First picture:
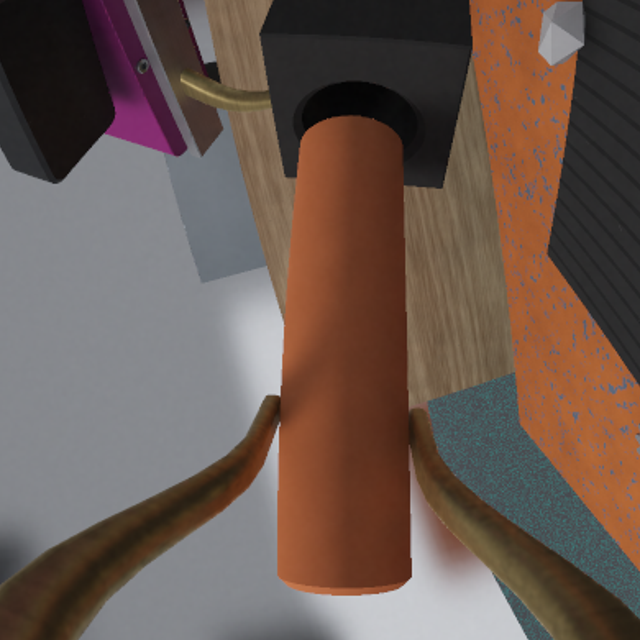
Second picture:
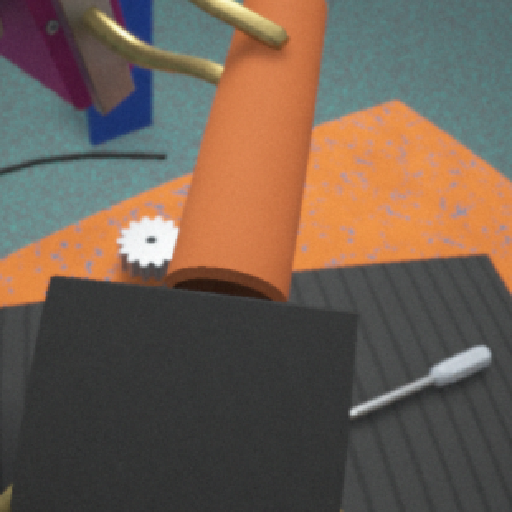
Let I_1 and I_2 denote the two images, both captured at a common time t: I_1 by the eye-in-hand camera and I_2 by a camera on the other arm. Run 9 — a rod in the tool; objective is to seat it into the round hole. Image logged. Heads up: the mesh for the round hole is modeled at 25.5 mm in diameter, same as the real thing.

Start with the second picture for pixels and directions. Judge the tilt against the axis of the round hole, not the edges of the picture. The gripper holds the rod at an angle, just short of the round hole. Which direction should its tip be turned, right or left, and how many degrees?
Right, 3.4 degrees
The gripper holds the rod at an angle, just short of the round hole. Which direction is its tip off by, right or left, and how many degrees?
Left, 3.4 degrees
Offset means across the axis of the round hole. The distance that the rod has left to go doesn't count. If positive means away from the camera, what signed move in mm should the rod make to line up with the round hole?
+1.1 mm
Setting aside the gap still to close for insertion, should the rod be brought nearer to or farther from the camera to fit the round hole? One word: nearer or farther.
farther
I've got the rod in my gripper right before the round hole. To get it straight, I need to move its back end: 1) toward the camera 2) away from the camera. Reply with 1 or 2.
1
